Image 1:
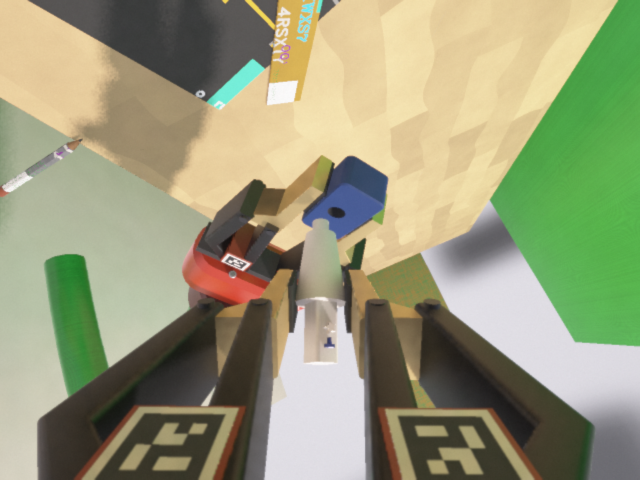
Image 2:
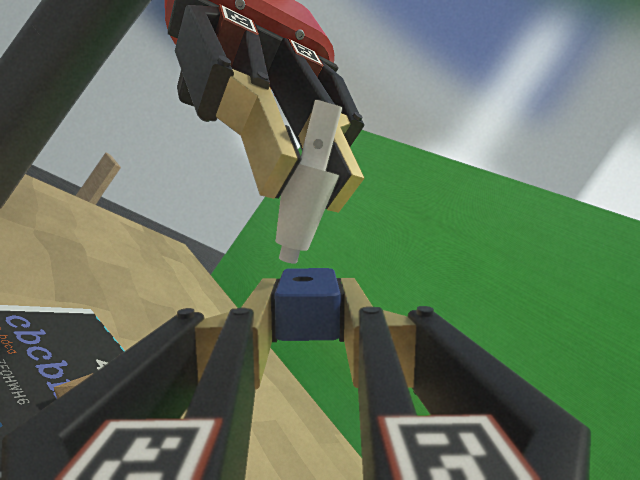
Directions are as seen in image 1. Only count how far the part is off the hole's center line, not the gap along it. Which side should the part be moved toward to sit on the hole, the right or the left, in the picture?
right
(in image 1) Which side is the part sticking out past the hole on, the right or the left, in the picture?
left
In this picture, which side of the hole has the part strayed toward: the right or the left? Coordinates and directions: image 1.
It has strayed toward the left.
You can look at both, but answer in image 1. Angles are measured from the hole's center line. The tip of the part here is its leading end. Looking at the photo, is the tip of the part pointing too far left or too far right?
It's pointing too far left.
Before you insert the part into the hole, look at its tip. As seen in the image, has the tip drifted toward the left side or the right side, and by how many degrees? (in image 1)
The left side, 14 degrees
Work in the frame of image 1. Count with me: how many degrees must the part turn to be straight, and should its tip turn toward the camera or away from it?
7 degrees, away from the camera.
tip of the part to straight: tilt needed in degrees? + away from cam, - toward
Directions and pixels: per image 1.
+7°
